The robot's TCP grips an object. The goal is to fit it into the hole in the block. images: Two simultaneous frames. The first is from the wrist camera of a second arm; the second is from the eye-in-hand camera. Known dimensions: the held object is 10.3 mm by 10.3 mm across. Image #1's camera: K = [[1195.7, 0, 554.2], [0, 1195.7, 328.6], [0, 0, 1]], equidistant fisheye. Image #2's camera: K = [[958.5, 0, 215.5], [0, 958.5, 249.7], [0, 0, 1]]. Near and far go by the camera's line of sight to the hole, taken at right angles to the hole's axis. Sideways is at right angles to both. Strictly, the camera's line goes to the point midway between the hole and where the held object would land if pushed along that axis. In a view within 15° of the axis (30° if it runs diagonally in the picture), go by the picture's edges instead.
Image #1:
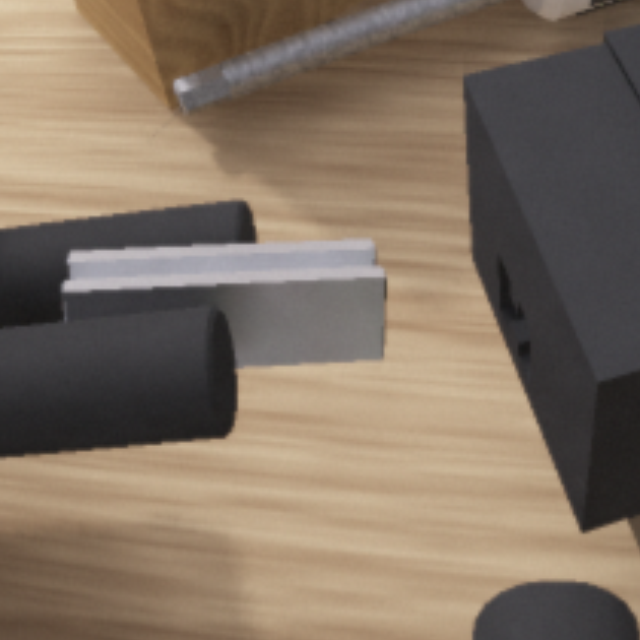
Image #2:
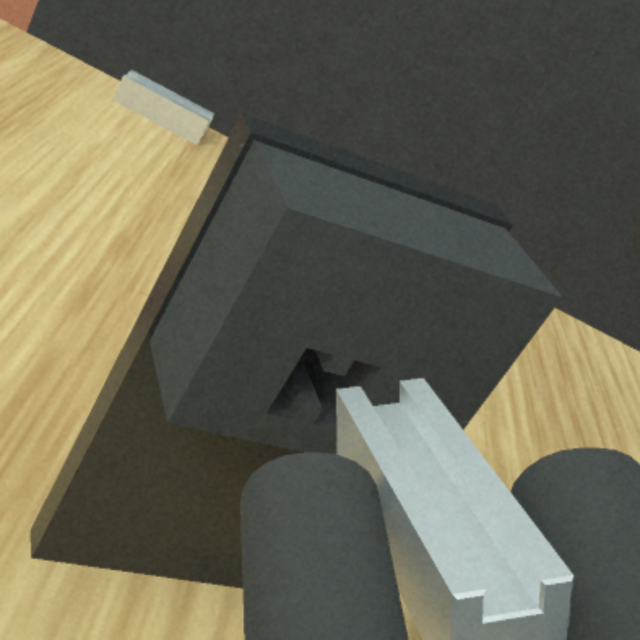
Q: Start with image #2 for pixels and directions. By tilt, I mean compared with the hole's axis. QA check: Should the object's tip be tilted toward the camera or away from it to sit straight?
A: The tip should be tilted 13.2° toward the camera.
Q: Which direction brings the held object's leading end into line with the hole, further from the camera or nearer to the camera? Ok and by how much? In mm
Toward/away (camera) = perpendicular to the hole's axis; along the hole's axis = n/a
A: Further, 7.3 mm
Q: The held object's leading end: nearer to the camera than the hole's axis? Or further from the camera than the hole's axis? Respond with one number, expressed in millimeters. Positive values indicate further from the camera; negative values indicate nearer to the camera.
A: -7.3
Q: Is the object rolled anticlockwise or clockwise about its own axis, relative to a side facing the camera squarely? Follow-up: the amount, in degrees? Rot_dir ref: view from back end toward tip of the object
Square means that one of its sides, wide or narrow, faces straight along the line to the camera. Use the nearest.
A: Clockwise, 27.1°
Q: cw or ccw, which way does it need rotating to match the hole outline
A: cw
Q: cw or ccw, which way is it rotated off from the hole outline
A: ccw
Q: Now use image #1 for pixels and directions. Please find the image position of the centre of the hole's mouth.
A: (514,319)
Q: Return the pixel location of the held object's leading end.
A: (378,298)
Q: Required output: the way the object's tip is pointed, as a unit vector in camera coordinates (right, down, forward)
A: [0.95, -0.05, 0.29]
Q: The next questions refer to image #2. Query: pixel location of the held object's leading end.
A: (379,421)
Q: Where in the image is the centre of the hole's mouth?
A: (323,390)
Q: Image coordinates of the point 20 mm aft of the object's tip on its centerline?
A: (443,526)
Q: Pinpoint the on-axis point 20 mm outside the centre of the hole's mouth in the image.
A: (371,503)
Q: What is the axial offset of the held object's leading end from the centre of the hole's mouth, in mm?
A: 15.5 mm
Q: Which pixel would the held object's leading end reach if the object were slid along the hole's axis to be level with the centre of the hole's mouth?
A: (339,339)
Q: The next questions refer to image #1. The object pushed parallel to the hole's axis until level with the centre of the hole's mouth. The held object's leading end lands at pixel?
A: (507,263)
